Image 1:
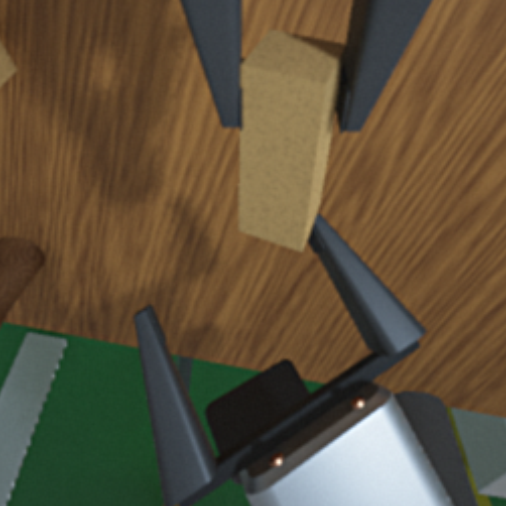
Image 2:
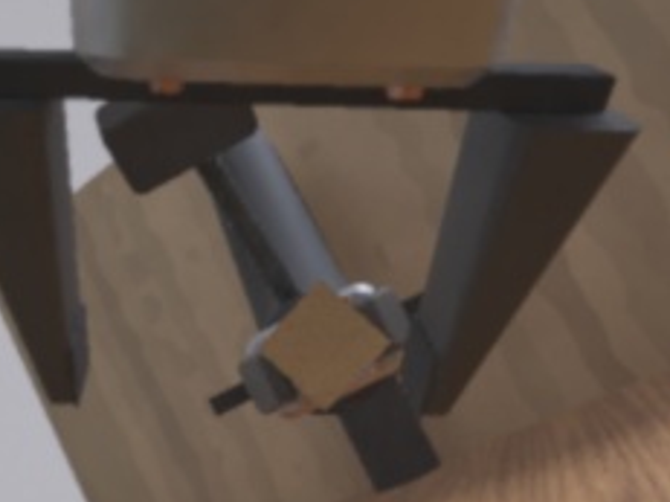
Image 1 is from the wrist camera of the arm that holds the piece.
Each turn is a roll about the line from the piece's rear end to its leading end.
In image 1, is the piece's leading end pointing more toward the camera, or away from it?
Away
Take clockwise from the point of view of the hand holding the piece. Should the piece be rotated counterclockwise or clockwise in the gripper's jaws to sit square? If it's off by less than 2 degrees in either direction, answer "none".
Counterclockwise
